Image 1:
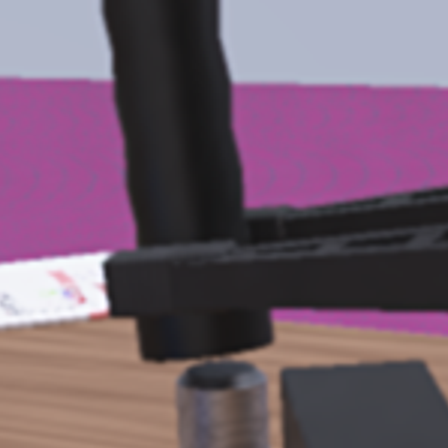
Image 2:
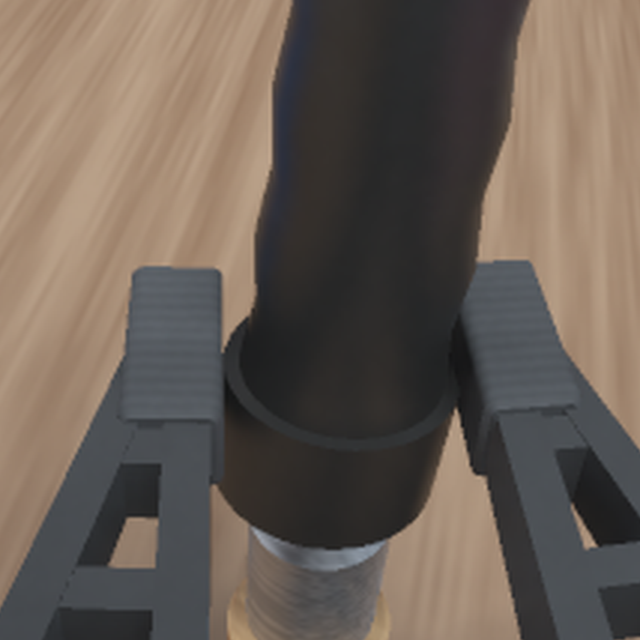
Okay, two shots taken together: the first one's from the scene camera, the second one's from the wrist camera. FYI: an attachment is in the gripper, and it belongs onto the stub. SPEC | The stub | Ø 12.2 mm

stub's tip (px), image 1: (220, 368)
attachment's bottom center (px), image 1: (207, 351)
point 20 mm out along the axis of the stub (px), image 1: (213, 221)
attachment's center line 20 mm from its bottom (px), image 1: (187, 203)
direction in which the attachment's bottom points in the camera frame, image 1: [0.15, 0.98, 0.11]
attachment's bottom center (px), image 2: (322, 468)
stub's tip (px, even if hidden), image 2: (323, 500)
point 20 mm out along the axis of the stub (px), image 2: (341, 340)
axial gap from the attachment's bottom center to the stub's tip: 0.24 cm
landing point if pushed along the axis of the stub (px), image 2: (320, 484)
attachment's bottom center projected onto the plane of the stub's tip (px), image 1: (208, 368)
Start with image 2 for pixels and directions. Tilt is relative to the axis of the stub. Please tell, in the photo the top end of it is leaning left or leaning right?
right
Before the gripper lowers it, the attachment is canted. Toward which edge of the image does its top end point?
Right
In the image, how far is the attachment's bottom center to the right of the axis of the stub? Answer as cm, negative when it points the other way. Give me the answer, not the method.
-0.04
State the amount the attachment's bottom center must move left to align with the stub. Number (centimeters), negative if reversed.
-0.04
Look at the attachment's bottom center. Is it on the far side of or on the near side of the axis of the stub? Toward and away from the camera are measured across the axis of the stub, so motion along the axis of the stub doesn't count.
far side
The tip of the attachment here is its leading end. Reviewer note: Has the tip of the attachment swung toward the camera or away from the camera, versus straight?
The tip has swung 7.4° toward the camera.
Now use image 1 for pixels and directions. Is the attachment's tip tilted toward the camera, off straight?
Yes.
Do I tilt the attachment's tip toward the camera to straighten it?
No.
